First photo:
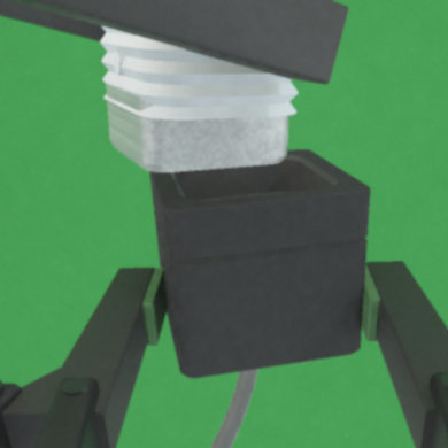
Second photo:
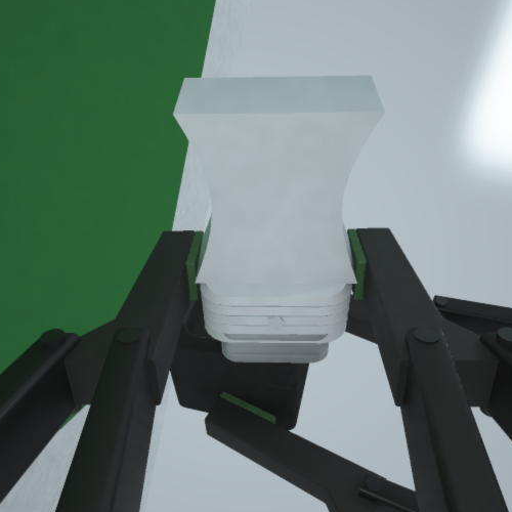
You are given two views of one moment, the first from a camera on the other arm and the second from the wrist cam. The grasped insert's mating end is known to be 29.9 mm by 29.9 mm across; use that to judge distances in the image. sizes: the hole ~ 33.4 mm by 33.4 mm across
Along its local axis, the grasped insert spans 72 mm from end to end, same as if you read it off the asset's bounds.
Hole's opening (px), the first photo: (248, 174)
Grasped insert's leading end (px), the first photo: (195, 153)
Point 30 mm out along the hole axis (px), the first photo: (243, 36)
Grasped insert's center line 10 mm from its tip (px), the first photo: (195, 102)
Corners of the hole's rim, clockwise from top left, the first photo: (171, 165), (294, 154), (340, 185), (188, 201)
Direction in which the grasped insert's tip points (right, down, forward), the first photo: [-0.02, 0.89, 0.45]
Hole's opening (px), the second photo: (244, 301)
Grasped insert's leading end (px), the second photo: (274, 324)
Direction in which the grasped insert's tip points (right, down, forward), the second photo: [0.03, 0.75, 0.66]
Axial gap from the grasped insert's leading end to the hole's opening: 9.1 mm
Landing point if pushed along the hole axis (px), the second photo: (274, 342)
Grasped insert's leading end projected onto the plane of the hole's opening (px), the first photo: (198, 196)
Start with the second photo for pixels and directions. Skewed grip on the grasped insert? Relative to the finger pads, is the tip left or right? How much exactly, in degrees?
1° left
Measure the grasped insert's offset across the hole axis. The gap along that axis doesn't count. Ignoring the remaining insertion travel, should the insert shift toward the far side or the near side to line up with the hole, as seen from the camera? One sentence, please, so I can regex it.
It should shift toward the far side.
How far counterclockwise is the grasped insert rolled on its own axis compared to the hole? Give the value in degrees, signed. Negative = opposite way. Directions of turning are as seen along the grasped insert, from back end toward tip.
13
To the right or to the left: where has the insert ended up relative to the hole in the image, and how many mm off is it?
To the right, 9.2 mm
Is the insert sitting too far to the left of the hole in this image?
No
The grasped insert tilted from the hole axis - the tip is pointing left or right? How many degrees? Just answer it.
1° left
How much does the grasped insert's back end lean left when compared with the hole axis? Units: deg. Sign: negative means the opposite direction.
-1
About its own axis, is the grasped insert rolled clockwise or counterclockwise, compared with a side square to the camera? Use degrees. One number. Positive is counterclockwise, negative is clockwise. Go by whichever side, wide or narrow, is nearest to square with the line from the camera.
1
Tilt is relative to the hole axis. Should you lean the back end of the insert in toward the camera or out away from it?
toward
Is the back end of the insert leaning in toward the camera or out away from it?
away
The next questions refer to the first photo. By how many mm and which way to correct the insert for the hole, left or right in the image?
11.6 mm right
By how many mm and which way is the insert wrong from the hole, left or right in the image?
11.6 mm left
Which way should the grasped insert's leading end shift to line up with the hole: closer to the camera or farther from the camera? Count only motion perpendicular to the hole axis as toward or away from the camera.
Farther
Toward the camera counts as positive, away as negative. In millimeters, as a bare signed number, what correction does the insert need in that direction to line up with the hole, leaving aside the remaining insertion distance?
-16.0
